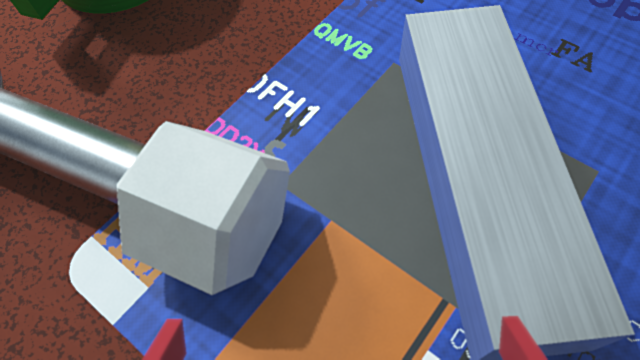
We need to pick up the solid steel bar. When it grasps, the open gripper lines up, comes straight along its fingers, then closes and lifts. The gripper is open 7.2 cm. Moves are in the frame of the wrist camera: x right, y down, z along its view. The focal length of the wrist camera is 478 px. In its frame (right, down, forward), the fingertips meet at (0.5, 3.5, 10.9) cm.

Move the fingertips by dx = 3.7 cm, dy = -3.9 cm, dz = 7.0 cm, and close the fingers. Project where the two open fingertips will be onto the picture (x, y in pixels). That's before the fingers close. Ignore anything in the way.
(334, 172) and (528, 168)

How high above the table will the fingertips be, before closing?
1.7 cm

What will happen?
A finger hits the solid steel bar on the way in.
